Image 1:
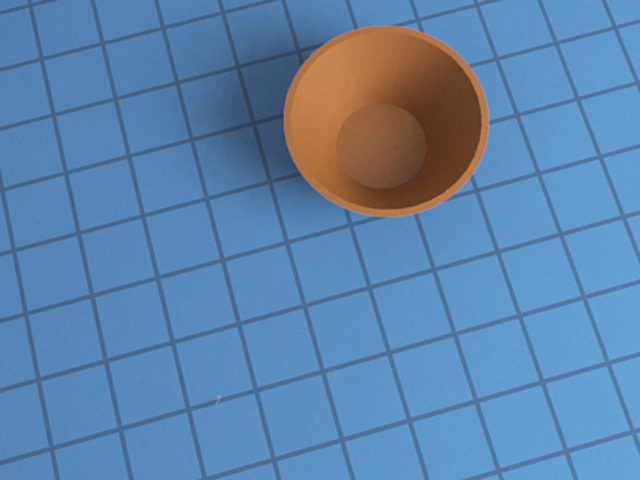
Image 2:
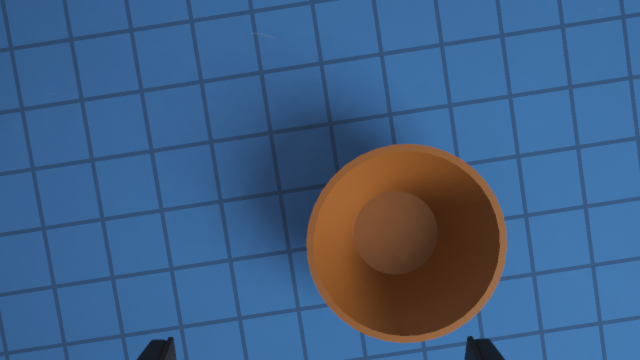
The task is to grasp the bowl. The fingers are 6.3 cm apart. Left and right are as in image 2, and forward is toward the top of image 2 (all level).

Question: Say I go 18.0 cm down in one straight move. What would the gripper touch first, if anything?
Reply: The bowl
